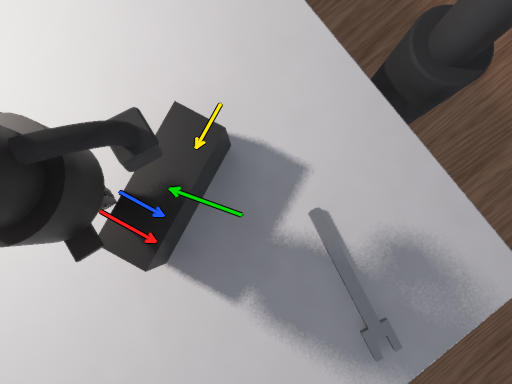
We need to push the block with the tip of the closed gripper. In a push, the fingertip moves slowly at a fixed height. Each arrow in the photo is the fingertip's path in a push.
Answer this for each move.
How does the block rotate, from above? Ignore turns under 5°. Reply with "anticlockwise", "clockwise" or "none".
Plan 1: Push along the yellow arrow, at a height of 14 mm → none
